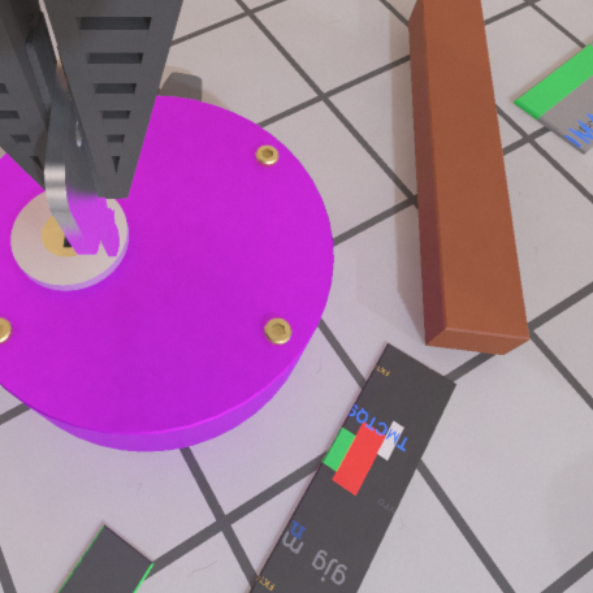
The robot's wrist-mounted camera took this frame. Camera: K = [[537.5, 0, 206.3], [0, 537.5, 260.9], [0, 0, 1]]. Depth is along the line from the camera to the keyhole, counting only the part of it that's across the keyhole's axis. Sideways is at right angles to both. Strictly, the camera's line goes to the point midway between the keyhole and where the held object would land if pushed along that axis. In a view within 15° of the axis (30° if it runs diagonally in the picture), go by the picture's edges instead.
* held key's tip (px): (115, 243)
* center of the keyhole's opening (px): (69, 232)
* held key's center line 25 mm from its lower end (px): (95, 195)
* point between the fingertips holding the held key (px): (92, 182)
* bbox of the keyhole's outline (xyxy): [62, 217, 75, 247]
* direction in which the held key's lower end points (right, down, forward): [0.00, 0.35, 0.94]
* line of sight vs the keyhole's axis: 33 deg
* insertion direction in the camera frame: [0.00, 0.45, 0.90]
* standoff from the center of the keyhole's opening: 13.5 mm
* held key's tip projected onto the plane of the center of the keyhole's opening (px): (123, 268)
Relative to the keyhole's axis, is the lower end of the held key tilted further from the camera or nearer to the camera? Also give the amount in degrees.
6 deg further
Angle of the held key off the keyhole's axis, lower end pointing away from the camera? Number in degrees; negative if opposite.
6
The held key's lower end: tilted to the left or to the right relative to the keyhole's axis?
right
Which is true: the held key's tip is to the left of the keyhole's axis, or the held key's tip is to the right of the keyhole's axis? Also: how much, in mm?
9.6 mm right
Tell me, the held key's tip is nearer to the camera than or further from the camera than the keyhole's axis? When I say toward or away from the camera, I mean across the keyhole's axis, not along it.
nearer
